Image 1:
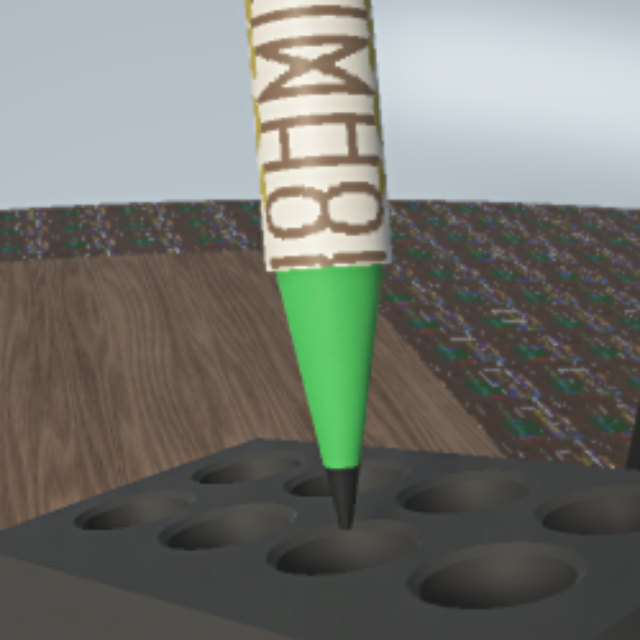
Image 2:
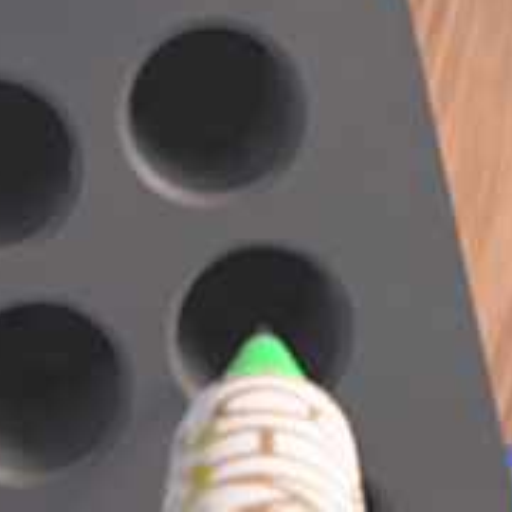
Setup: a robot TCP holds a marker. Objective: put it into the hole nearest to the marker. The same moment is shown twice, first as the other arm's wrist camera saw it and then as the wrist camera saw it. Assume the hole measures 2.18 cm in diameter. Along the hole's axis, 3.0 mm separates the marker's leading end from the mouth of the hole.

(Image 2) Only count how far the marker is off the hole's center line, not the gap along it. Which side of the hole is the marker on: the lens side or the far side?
the lens side

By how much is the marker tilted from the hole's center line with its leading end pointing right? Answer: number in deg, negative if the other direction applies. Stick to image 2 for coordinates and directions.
+6.3
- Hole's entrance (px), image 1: (344, 545)
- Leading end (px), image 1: (345, 528)
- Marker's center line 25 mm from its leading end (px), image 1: (335, 362)
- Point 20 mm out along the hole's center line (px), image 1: (323, 418)
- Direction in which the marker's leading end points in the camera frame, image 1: [0.08, 0.96, 0.27]
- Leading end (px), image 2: (262, 333)
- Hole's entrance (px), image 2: (260, 333)
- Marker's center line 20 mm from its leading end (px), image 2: (262, 391)
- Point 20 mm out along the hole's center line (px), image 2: (280, 390)
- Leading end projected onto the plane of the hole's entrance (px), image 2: (260, 326)
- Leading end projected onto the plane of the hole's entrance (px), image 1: (348, 546)

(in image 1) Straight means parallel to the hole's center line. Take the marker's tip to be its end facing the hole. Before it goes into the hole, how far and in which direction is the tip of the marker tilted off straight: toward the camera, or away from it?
3.3° toward the camera

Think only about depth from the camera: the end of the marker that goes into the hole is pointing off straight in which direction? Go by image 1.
Toward the camera
